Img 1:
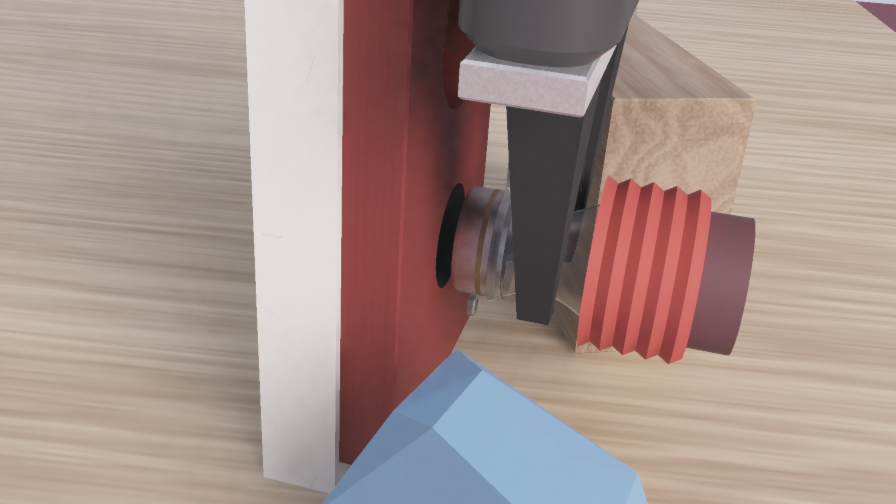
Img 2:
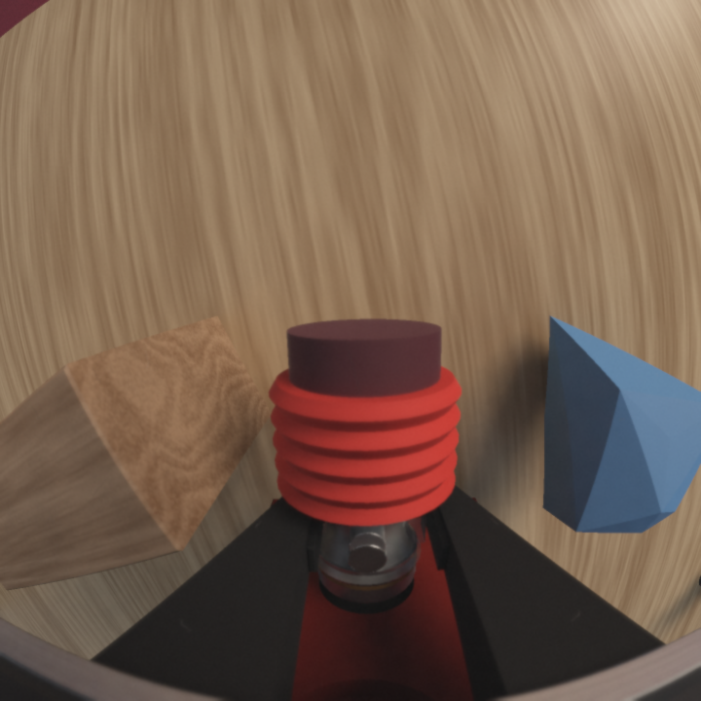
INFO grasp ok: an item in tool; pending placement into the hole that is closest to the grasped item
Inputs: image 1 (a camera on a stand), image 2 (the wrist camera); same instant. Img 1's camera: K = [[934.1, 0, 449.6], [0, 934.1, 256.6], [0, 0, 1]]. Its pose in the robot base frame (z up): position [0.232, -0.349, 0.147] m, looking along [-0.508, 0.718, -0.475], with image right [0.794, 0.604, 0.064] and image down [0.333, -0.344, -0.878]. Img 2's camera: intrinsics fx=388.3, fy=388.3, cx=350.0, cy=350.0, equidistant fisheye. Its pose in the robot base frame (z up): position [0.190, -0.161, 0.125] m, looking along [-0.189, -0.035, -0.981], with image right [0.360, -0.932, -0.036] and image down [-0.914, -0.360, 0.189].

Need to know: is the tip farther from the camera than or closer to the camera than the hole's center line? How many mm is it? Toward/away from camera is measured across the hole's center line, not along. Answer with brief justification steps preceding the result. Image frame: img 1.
Img 1: tip at (464, 237), hole at (450, 235)
Img 2: tip at (366, 571), hole at (366, 579)
Let g be the gap along the axis, d the offset away from img 1's camera, and s the offset downward in img 1
s ≈ -0.1 mm
In img 1 it looks 3.3 mm out along the axis: 0.98 g + 0.21 d = 3.3
In img 2 it looks 0.0 mm across the axis (right is positive): -0.89 d + 0.46 s = 0.0
Solving: g = 3.4 mm, d = -0.1 mm
=> closer, 0.1 mm
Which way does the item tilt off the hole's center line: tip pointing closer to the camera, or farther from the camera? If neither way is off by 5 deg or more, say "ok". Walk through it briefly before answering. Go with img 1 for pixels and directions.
If it were straight, the item would be seen about 79° from end-on
It's seen about 79° from end-on
Its back end leans 79 - 79 = 0°
=> ok
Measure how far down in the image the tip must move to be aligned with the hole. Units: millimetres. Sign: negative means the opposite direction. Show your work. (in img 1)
Tip at (464, 237), hole at (450, 235)
Gap along the axis ≈ 3.3 mm
Pushed straight in, it lands at (451, 235)
Its miss has a component of 0.3 px up in the image
Scale that way ≈ 4.27 px/mm
Offset = 0.3 / 4.27 = 0.1 mm
=> 0.1
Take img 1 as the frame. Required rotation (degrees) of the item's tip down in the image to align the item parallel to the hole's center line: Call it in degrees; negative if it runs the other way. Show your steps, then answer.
Tip at (464, 237)
50 mm back along its center line: (681, 276)
If it were straight, that would be at (681, 277)
The difference has a component of 1.1 px up in the image
At about 4.49 px/mm, that's 1.1 / 4.49 = 0.2 mm
Its back end leans asin(0.2 / 50) = 0° that way
=> 0
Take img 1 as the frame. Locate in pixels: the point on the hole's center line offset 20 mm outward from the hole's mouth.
(534, 251)
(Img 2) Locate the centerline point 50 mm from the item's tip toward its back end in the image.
(365, 389)
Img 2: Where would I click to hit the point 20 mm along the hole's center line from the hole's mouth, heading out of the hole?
(367, 521)
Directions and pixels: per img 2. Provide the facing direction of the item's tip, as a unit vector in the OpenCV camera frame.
[0.02, 0.98, 0.19]
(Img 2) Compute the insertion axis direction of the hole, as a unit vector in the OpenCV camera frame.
[0.01, 0.98, 0.19]
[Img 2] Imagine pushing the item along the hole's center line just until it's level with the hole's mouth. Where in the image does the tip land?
(366, 579)
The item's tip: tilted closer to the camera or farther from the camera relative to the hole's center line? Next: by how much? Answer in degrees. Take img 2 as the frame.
0 deg
